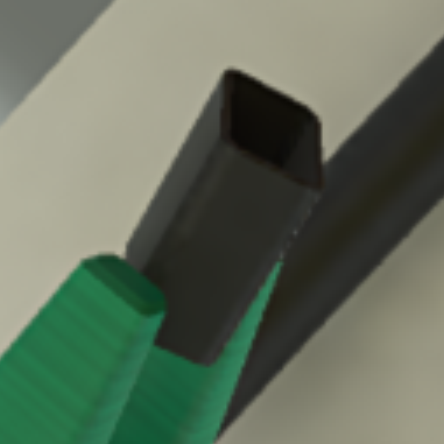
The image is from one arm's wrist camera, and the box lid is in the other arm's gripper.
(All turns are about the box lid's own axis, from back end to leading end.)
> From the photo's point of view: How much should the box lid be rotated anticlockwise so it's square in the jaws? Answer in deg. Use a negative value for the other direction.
-31.3
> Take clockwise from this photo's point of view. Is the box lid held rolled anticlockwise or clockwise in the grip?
anticlockwise
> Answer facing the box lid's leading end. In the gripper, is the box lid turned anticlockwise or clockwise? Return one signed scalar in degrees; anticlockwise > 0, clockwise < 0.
31.3
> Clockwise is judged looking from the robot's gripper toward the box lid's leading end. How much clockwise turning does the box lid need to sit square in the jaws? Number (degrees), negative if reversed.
-31.3
